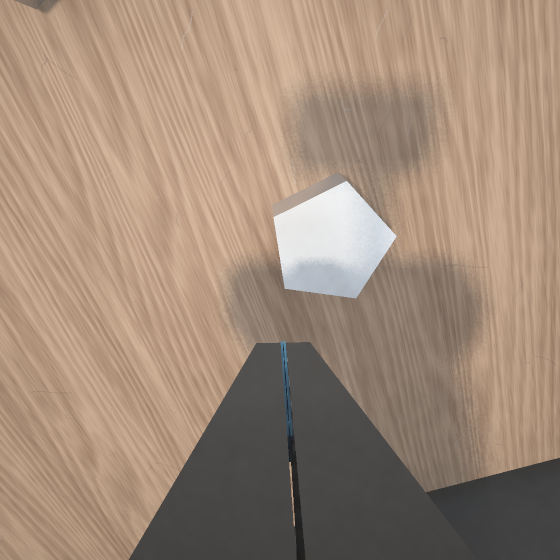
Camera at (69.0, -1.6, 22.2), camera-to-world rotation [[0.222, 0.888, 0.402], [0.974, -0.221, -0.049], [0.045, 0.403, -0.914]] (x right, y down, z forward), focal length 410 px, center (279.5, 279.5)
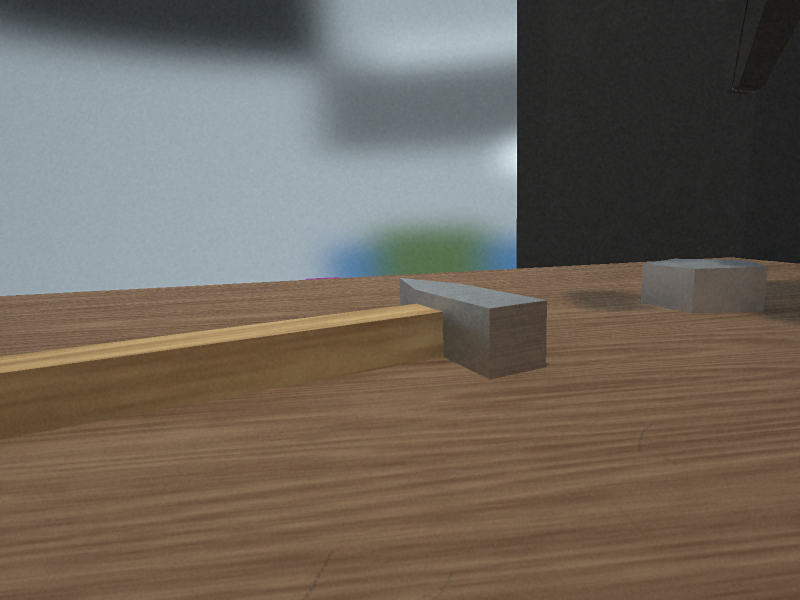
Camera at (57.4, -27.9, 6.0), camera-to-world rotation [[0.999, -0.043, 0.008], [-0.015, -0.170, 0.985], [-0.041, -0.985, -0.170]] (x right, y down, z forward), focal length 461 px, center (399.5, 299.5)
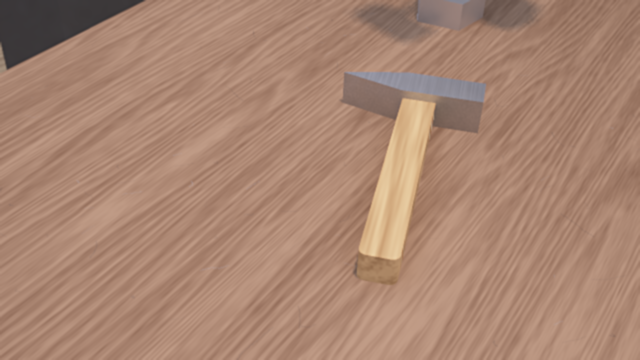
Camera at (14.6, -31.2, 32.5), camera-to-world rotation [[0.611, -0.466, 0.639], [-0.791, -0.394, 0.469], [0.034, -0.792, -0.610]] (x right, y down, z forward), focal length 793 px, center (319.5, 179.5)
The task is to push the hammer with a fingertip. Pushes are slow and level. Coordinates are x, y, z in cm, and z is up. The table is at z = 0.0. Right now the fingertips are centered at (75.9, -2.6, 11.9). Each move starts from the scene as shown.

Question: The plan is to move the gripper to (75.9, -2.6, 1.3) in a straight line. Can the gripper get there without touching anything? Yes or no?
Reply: No

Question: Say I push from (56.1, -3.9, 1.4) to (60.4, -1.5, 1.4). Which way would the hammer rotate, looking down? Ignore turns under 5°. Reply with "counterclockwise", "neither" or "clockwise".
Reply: clockwise

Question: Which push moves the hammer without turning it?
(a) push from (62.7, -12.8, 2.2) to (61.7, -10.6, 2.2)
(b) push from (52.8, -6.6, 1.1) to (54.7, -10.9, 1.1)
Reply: (a)

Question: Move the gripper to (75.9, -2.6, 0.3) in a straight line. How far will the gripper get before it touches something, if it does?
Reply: About 9.3 cm
